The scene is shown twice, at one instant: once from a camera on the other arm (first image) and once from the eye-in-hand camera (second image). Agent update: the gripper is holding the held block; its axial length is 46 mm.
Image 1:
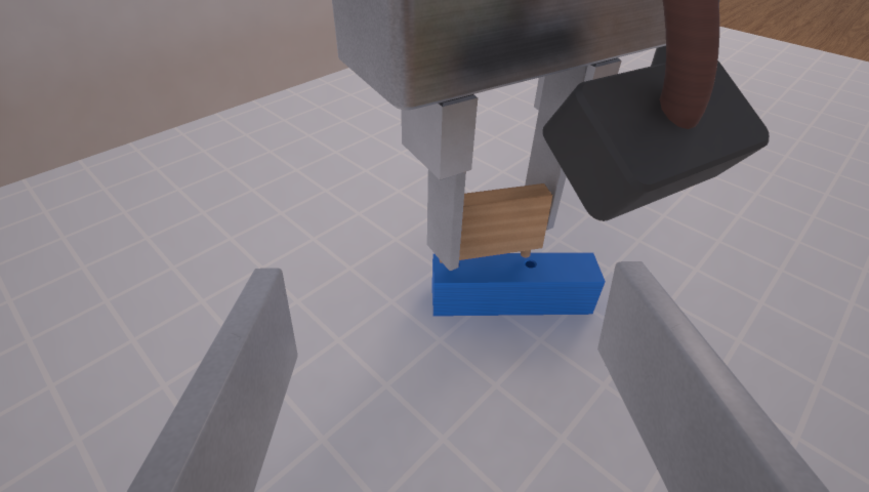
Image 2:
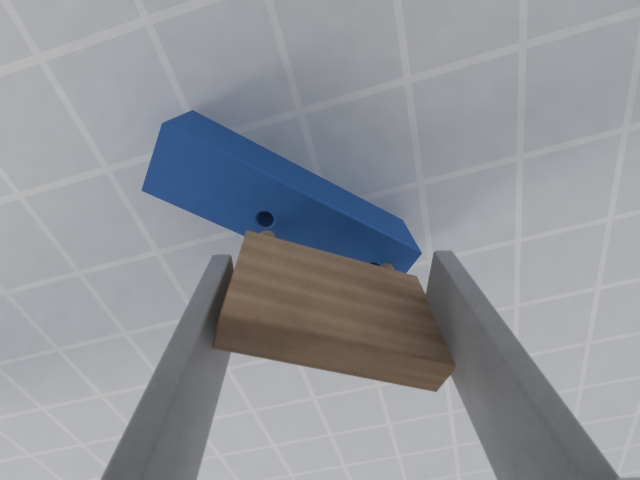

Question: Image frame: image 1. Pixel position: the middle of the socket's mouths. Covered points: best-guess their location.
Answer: (492, 264)
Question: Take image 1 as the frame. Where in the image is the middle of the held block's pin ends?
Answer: (488, 260)
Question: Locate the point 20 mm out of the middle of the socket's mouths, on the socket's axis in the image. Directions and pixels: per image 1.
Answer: (496, 238)
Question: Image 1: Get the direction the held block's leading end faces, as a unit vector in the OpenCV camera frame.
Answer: [0.01, 0.75, 0.66]
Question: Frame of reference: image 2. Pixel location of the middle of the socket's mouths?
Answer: (321, 246)
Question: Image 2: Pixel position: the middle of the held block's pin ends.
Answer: (328, 253)
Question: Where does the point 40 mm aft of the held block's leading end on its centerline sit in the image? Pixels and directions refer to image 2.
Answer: (338, 337)
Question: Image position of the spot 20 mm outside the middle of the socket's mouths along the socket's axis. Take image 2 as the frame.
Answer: (323, 277)
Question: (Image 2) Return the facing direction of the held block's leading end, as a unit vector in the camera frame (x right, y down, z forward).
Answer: [-0.04, -0.51, 0.86]
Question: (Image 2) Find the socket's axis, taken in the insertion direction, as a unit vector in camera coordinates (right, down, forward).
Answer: [-0.03, -0.48, 0.88]
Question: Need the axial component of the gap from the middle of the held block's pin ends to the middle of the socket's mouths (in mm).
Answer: 3 mm
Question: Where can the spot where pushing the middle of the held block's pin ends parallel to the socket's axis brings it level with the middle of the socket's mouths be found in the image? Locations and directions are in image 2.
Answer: (328, 249)
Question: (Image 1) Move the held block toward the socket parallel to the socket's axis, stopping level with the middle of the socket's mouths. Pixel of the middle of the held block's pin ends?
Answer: (487, 264)
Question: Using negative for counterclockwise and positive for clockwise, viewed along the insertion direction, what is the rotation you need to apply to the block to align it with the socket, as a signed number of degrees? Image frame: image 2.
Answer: +10°
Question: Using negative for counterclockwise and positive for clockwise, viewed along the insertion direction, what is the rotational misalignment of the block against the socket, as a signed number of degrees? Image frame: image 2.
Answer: -10°
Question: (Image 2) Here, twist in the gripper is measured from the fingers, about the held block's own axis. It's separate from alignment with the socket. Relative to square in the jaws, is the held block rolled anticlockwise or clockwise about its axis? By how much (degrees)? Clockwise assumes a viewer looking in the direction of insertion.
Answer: Clockwise, 19 degrees
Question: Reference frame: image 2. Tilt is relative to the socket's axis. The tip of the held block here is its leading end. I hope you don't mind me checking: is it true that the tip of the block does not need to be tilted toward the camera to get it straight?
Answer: Yes
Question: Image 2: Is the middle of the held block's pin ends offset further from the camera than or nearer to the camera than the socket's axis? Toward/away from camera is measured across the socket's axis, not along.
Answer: Further
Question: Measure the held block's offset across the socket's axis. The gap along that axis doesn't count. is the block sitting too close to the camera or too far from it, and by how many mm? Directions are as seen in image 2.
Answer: too far from the camera, 1 mm
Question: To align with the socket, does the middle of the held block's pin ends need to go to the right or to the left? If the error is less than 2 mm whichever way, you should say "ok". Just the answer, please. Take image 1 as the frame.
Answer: Right
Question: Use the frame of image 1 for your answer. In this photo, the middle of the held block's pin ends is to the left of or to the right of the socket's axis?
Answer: Left
